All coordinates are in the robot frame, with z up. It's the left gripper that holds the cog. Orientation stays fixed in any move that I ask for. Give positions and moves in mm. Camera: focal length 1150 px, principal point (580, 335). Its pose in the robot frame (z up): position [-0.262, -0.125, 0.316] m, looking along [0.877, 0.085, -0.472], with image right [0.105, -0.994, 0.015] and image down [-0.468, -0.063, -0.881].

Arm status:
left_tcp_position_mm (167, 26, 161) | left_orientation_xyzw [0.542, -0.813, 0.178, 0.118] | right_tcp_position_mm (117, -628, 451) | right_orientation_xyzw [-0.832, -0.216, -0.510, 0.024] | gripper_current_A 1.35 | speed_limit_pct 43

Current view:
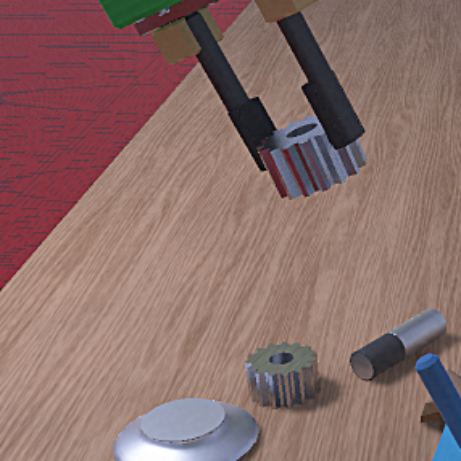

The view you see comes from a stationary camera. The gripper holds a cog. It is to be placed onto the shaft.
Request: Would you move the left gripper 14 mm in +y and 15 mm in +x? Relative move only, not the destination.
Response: (15, 14, 0)
